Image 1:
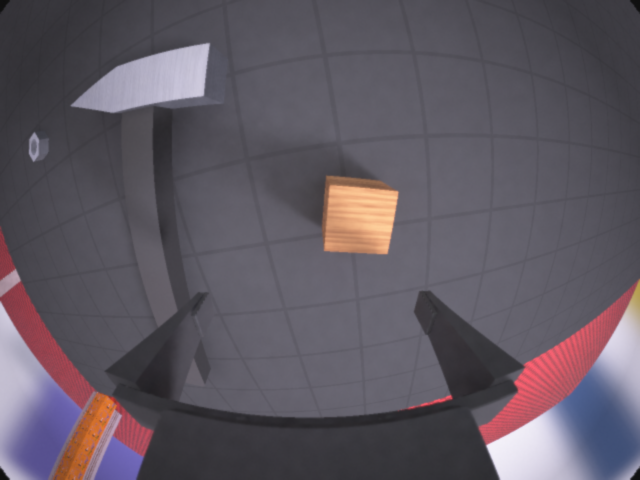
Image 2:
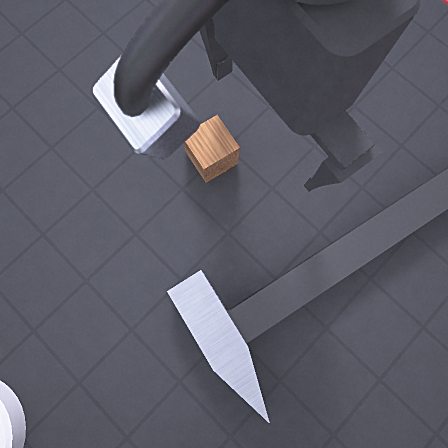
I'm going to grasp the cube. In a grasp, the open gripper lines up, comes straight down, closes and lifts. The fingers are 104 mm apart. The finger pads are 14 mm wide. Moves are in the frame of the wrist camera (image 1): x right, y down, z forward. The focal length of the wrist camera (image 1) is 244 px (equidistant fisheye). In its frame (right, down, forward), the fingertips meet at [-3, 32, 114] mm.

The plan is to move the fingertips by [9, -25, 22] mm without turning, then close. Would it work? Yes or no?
No

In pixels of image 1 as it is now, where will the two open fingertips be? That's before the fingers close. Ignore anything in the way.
[239, 251] and [416, 250]

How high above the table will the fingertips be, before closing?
25 mm
